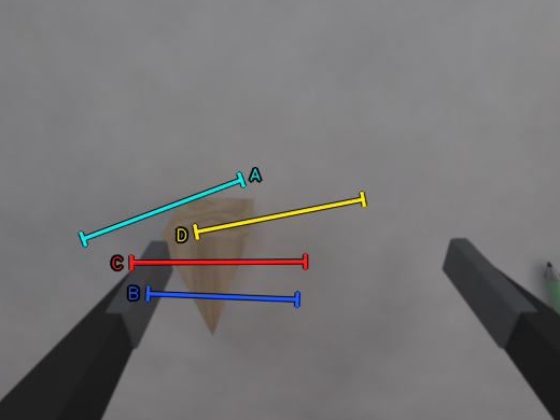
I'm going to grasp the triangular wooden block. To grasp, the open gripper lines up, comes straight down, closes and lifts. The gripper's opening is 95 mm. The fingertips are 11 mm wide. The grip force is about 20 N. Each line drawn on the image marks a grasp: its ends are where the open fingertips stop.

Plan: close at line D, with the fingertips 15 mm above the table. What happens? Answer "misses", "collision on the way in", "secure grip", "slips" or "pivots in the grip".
collision on the way in
